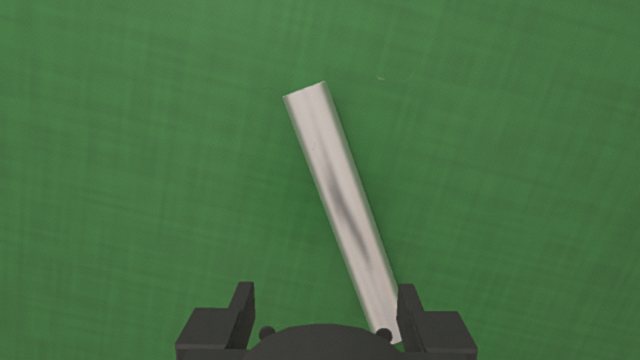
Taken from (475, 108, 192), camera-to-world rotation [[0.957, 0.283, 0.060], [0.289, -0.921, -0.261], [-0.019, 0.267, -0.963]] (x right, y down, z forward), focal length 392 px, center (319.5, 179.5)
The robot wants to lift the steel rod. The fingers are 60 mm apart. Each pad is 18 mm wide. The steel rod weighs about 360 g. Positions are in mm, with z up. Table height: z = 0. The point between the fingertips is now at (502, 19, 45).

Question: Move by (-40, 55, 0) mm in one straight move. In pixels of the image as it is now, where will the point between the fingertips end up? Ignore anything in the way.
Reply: (269, 151)

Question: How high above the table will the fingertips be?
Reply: 45 mm

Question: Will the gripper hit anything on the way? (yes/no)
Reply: no

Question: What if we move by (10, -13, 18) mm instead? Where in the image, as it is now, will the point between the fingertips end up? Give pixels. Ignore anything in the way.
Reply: (338, 359)

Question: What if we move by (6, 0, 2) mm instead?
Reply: (338, 305)
